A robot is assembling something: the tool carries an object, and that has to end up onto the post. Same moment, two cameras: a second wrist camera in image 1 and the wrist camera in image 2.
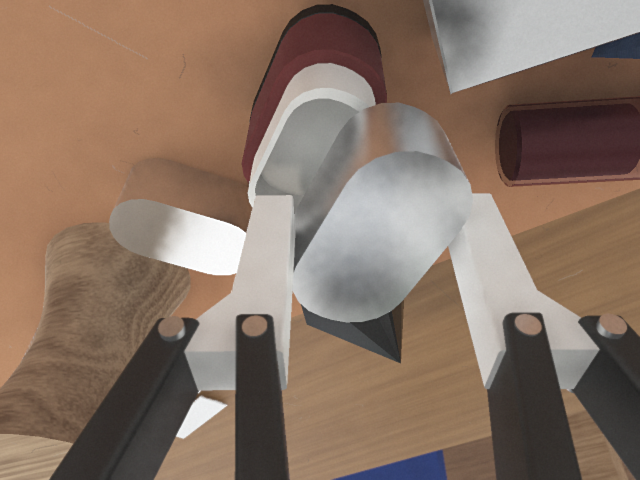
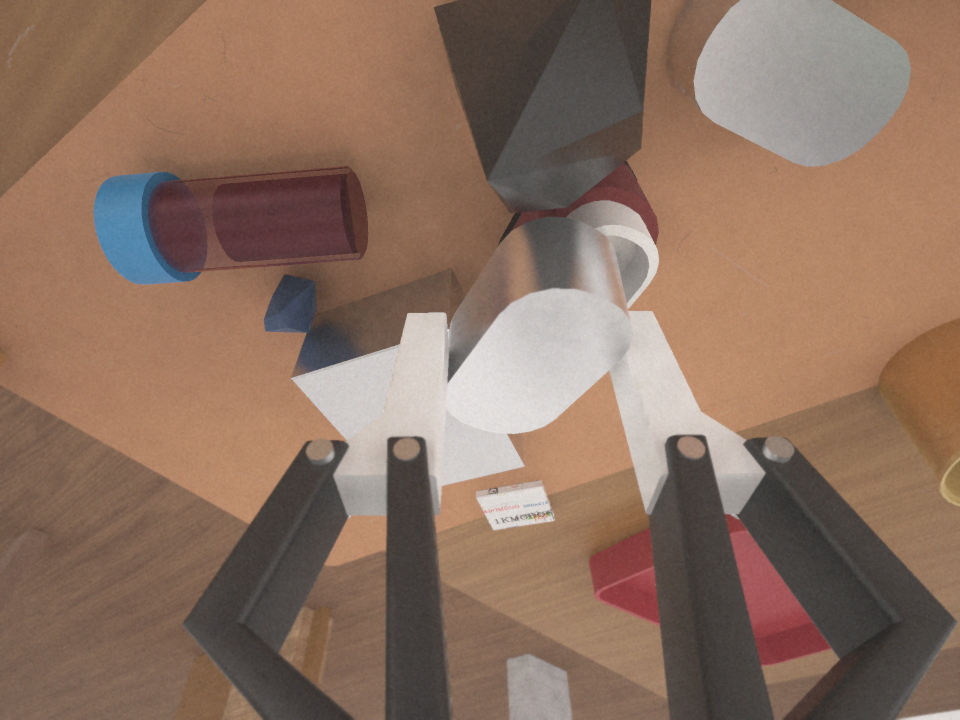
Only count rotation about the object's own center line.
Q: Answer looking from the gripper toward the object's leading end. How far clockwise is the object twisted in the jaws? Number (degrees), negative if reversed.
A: 27
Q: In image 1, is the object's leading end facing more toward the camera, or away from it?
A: Away
